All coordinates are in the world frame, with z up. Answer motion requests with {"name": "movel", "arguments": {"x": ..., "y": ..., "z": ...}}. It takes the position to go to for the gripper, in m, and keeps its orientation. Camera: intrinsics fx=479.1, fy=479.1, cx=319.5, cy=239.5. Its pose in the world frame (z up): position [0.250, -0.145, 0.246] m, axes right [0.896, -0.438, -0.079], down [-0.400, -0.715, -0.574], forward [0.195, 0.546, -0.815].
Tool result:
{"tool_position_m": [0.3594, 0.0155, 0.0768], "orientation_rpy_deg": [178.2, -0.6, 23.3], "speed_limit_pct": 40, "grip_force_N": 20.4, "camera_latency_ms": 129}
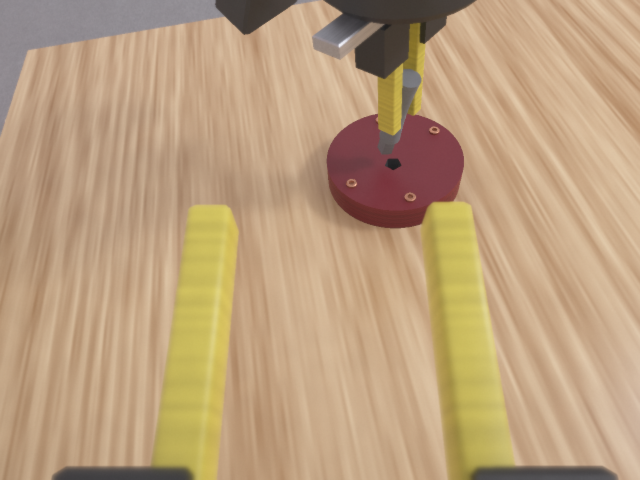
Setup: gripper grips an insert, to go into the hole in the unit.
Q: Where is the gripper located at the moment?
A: [0.3594, 0.0155, 0.0768]
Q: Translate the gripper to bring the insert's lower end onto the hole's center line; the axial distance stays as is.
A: {"name": "movel", "arguments": {"x": 0.3629, "y": 0.0118, "z": 0.0768}}
